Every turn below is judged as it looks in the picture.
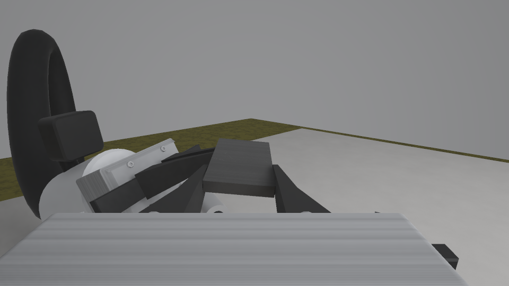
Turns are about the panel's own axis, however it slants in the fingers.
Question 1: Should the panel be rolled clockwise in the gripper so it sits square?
no

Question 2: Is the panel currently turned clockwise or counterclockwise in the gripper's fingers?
clockwise
